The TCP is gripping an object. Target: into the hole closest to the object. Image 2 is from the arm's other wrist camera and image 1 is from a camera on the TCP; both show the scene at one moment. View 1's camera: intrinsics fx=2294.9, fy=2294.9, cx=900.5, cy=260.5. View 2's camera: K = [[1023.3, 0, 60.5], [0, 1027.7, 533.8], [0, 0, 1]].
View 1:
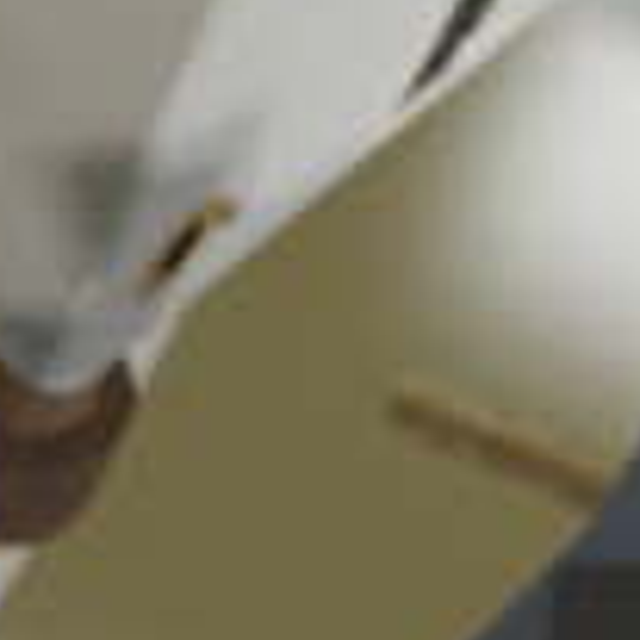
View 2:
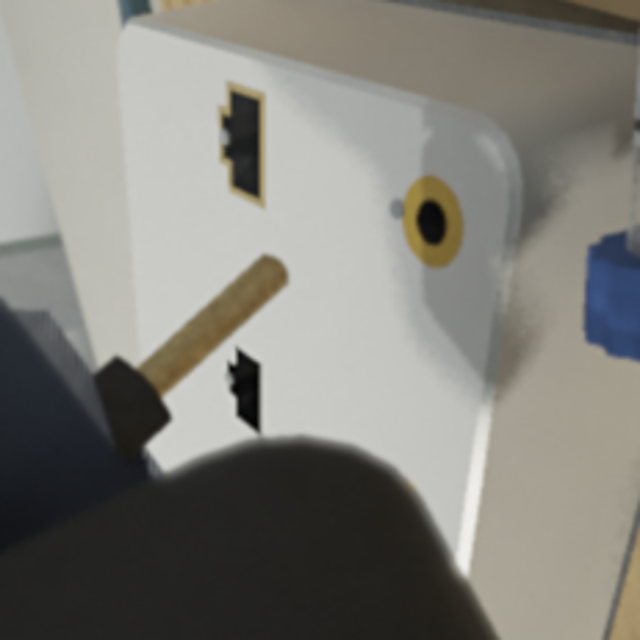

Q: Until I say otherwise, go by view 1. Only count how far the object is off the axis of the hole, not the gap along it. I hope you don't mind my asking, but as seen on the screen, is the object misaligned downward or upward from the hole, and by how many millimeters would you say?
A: Upward, 1 mm
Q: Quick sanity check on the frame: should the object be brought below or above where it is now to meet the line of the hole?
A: Below
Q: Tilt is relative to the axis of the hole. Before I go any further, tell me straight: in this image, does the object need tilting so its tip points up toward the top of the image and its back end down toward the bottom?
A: Yes
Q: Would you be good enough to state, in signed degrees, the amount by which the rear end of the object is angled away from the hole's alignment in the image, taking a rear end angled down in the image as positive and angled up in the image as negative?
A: -12°
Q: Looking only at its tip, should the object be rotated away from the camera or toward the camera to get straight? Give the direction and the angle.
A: Toward the camera, 22°
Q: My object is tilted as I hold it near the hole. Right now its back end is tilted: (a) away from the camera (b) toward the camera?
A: b
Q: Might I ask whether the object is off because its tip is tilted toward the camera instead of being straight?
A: No
